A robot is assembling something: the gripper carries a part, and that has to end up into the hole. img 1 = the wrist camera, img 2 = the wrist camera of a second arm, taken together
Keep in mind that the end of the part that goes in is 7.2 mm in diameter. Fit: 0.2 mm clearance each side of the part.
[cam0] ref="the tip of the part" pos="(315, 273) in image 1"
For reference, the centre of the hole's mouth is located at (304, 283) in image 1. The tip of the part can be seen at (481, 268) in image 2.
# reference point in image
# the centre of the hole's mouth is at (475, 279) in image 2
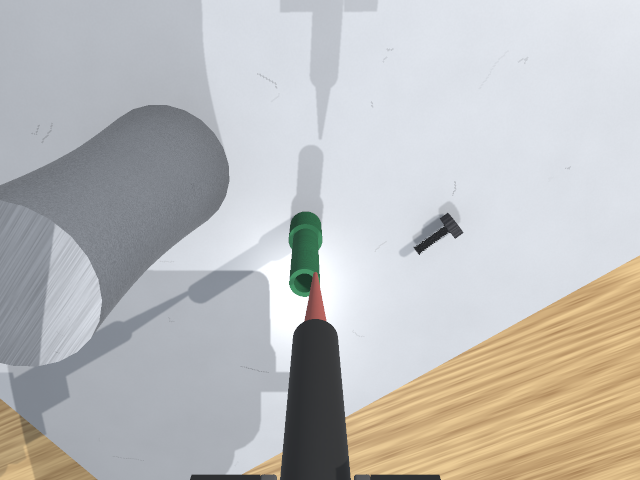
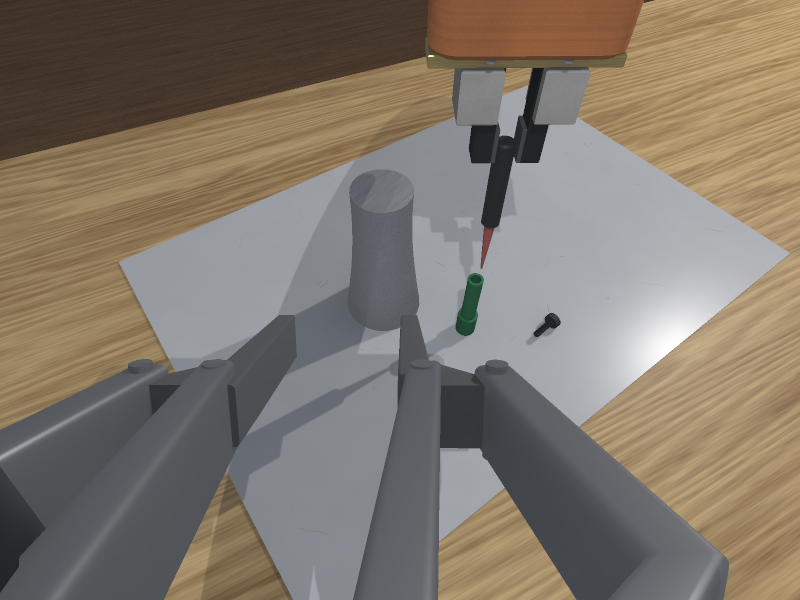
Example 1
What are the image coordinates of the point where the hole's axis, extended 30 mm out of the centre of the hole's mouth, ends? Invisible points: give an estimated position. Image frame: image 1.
(303, 328)

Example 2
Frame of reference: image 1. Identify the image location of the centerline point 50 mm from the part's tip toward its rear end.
(315, 355)

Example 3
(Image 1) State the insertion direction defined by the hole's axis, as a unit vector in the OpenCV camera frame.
[-0.01, -0.37, 0.93]

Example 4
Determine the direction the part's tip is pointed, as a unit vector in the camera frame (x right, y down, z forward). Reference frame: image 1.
[0.00, -0.33, 0.94]

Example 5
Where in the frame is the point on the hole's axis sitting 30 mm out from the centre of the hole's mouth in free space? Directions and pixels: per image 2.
(482, 249)

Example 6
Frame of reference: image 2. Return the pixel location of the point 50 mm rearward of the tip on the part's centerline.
(492, 212)

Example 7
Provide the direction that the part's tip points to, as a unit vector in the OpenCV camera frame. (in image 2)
[0.00, 0.63, 0.78]

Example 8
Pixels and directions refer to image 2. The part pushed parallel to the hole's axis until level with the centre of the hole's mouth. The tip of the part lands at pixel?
(480, 272)

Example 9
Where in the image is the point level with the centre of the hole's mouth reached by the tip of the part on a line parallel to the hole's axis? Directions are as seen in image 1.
(315, 268)

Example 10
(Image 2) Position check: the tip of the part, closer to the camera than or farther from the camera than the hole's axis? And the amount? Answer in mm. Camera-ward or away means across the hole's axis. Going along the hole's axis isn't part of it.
Farther, 7 mm

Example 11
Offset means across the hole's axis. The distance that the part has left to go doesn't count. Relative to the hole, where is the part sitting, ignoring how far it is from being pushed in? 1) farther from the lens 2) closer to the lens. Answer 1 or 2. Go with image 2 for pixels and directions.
1

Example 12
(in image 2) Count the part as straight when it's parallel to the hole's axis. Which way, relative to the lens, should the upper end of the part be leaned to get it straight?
Toward the lens

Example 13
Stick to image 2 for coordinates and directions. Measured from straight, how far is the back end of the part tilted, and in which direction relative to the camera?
2°, away from the camera

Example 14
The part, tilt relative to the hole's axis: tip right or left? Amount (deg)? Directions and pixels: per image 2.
Right, 1°

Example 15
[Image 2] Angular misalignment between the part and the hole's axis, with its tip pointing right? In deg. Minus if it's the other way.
+1

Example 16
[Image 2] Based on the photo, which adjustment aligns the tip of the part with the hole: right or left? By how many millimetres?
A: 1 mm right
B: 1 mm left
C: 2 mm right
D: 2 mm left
D

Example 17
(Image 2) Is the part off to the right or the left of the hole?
It's off to the right.

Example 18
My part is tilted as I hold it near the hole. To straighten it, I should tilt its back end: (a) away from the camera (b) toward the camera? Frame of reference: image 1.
a
